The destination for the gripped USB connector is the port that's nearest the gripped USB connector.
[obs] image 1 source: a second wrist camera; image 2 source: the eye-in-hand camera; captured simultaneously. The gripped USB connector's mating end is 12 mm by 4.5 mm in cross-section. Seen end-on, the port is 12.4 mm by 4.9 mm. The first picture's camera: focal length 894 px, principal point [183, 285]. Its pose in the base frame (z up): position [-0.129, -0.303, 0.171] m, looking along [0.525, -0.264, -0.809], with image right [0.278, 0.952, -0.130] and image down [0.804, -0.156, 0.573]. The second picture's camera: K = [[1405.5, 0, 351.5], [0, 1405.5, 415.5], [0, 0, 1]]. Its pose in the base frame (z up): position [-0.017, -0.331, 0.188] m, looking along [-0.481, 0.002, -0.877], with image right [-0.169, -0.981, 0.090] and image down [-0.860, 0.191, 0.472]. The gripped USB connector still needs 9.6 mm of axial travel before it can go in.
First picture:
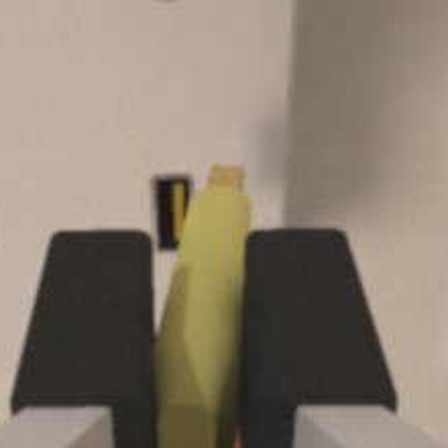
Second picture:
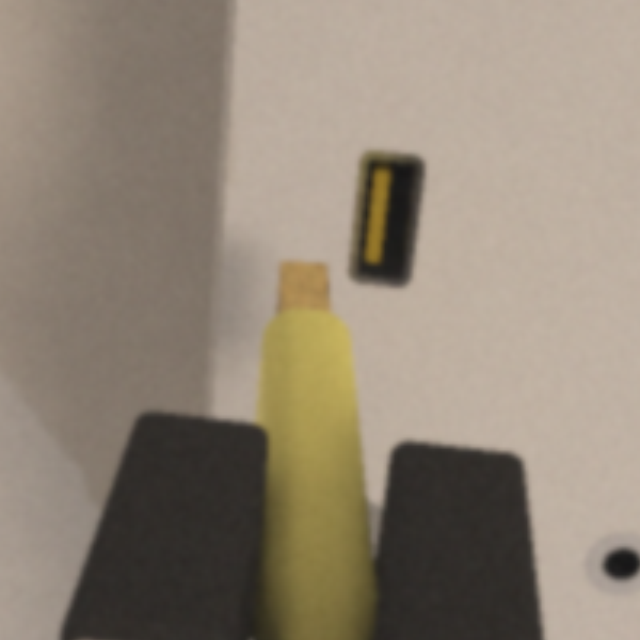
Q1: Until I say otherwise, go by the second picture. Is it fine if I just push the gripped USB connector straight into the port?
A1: Not yet. Swing the gripped USB connector's back end 6° to the left and 6° toward the viewer, pivoting on its tip. Shift the gripped USB connector 7.3 mm to the right and 7.2 mm toward the viewer. Then slide it straight in.
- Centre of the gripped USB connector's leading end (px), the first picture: [226, 206]
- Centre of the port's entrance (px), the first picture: [173, 215]
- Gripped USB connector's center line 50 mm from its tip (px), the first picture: [189, 435]
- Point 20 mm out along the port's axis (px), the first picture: [172, 293]
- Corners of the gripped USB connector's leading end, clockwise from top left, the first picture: [210, 164], [244, 165], [241, 246], [209, 245]
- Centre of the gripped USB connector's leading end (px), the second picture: [298, 315]
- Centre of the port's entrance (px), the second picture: [386, 220]
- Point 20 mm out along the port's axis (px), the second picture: [381, 298]
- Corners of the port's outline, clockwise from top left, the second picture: [367, 157], [418, 162], [403, 281], [355, 275]
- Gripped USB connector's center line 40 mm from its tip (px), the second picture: [310, 598]
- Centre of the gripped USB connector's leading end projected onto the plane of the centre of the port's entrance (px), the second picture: [305, 277]
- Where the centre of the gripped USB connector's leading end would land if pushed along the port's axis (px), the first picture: [223, 172]
